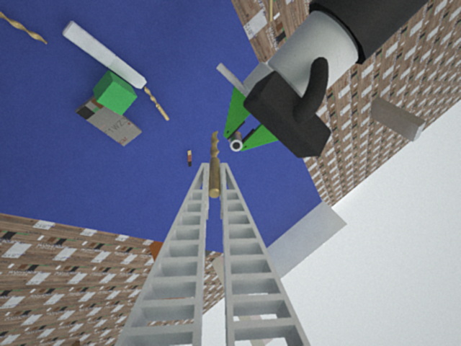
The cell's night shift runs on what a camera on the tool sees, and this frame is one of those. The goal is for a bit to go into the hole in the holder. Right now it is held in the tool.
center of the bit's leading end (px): (214, 133)
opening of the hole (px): (236, 145)
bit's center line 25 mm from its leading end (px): (214, 146)
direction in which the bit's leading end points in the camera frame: [-0.08, -0.56, 0.83]
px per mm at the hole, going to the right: 1.0
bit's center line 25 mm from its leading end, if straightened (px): (213, 142)
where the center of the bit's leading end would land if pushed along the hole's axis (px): (214, 132)
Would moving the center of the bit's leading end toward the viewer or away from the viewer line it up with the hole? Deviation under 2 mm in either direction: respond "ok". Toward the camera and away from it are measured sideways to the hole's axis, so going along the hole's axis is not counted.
away
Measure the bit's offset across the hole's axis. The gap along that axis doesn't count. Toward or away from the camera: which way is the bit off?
Toward the camera
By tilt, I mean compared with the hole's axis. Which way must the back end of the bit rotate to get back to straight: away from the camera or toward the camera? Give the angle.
Toward the camera, 8°
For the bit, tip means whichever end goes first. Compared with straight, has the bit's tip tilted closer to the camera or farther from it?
Closer to the camera.
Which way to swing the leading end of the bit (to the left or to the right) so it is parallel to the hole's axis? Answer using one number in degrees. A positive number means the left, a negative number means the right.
-1
